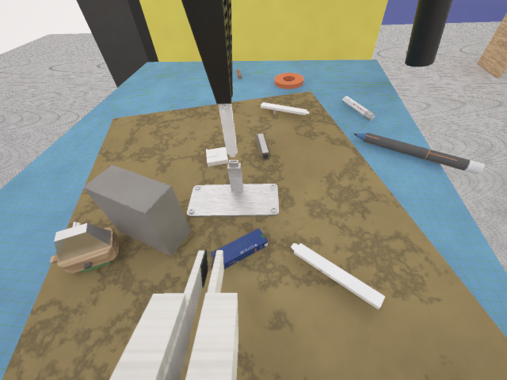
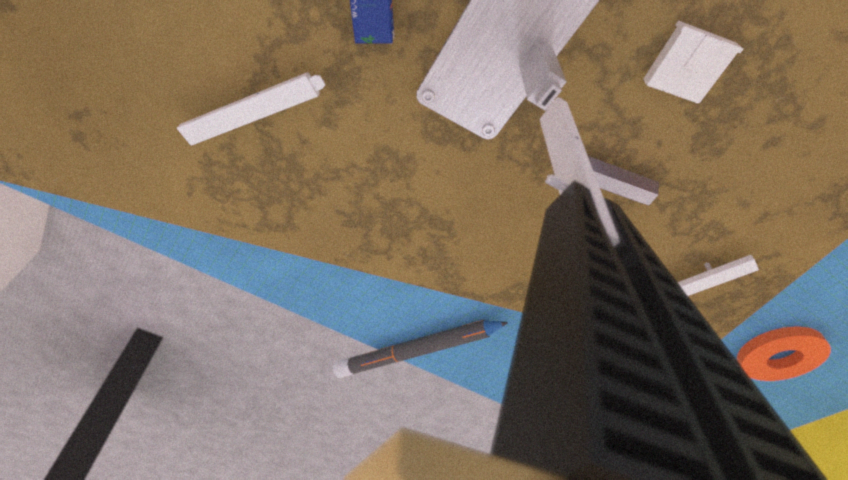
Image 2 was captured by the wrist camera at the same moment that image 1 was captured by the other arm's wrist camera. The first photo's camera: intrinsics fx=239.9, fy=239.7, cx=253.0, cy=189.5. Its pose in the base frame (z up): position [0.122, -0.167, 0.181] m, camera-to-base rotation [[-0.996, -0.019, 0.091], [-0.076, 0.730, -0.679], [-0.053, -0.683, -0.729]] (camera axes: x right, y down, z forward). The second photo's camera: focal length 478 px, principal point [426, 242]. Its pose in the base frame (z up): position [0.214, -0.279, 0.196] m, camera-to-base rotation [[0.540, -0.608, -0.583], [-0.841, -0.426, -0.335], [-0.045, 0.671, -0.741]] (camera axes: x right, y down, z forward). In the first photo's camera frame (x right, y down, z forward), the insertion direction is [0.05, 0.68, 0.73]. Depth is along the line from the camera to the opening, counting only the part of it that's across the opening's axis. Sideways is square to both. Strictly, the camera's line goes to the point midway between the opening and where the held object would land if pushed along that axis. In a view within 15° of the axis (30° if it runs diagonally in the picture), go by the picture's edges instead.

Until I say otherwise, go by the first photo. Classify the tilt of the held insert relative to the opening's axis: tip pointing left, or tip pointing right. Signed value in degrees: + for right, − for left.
0.0
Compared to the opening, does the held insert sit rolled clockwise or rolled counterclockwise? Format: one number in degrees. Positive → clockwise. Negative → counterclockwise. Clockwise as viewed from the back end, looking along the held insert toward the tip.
0.0
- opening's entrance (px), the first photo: [233, 161]
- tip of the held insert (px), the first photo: [232, 156]
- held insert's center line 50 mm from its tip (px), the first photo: [226, 111]
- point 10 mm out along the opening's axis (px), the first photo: [232, 153]
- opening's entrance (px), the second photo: [548, 97]
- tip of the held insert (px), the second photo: [551, 105]
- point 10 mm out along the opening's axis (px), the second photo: [552, 109]
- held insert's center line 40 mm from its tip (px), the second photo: [570, 163]
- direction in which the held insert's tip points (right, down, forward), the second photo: [0.04, -0.67, 0.74]
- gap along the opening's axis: 6.0 mm
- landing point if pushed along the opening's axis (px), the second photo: [548, 97]
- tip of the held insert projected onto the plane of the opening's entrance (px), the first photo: [233, 161]
